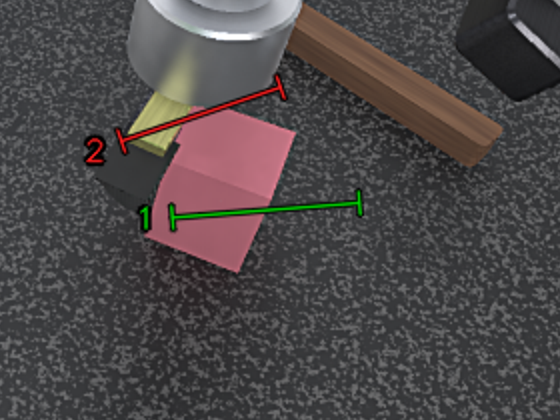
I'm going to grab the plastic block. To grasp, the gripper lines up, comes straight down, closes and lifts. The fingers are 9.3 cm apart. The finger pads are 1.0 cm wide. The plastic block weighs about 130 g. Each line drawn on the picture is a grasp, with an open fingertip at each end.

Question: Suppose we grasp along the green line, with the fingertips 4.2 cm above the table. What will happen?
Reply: It slips out as the fingers close.
